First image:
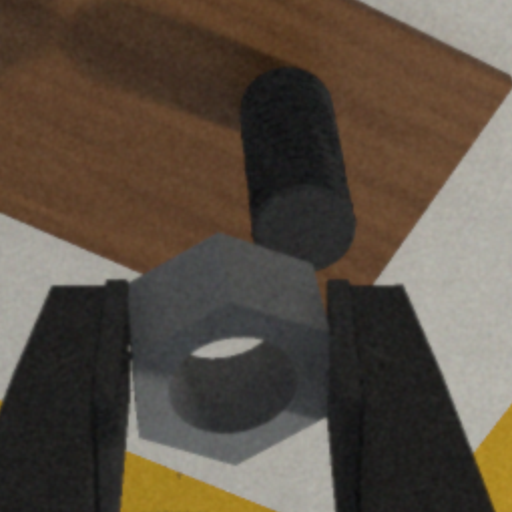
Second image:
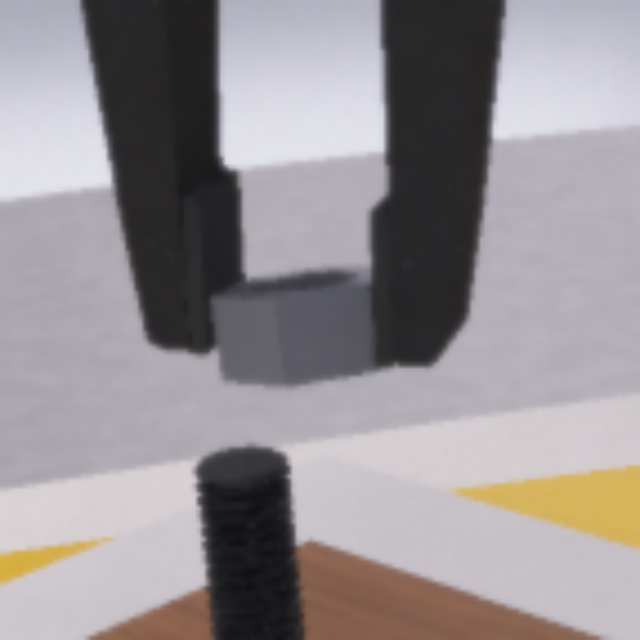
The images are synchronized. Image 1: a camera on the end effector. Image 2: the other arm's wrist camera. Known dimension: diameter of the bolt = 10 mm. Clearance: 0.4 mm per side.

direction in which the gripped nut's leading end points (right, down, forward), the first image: [-0.13, -0.46, 0.88]
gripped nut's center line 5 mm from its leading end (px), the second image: [307, 317]

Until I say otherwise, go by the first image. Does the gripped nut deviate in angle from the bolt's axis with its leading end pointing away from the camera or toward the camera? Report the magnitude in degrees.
toward, 6 degrees

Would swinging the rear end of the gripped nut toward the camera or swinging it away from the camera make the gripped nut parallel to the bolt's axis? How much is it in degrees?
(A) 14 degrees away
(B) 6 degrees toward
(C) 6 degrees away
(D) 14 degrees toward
B
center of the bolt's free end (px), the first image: [304, 232]
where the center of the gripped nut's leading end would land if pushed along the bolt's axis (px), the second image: [321, 461]
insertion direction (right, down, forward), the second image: [0.01, 0.90, 0.43]
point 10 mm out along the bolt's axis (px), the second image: [233, 367]

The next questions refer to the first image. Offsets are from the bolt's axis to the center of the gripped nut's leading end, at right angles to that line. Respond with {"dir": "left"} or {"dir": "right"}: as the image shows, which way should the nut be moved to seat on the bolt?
{"dir": "right"}

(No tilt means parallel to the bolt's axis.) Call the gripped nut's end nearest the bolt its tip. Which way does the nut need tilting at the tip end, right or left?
Right
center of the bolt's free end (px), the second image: [241, 462]
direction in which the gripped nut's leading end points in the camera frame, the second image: [0.08, 0.94, 0.33]
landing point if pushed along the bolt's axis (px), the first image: [216, 243]
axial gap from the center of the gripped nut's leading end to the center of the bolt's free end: 10 mm
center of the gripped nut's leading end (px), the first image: [220, 312]
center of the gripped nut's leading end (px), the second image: [313, 367]
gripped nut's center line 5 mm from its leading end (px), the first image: [228, 354]

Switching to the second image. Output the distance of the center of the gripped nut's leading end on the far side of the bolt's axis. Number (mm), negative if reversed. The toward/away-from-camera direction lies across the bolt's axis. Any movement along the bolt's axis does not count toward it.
-2

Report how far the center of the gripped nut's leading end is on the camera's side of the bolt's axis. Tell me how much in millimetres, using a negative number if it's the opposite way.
2

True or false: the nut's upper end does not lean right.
true
